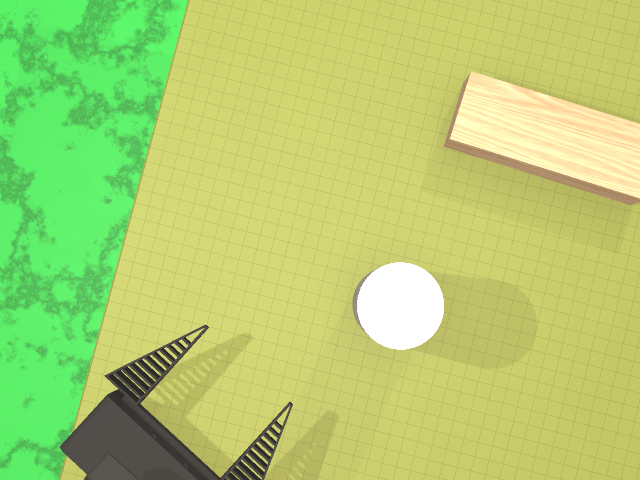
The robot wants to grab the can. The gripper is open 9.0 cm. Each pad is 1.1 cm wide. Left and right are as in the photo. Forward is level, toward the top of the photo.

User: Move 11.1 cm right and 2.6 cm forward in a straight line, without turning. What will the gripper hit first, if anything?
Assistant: Nothing
